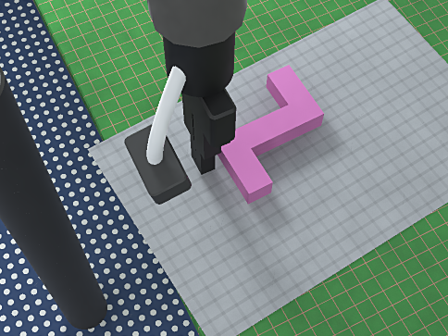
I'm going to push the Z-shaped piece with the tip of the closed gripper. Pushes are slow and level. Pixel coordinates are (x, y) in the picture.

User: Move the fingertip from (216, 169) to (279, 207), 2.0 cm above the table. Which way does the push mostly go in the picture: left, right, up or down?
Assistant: right

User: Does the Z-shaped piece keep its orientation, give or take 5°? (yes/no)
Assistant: no
